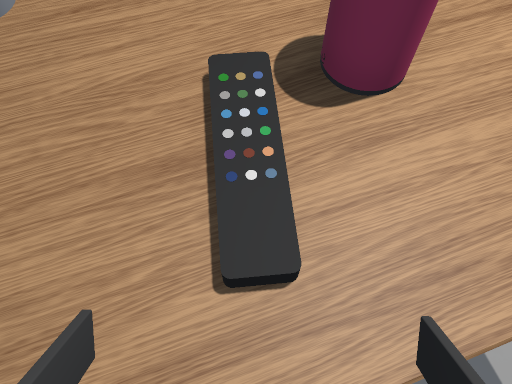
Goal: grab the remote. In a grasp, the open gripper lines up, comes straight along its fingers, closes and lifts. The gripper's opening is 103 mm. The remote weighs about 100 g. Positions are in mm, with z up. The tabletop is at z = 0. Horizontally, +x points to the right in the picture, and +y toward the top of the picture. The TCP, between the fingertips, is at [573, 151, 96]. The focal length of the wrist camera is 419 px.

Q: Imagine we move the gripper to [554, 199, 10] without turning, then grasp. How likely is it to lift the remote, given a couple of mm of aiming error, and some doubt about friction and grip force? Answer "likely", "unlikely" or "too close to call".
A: likely
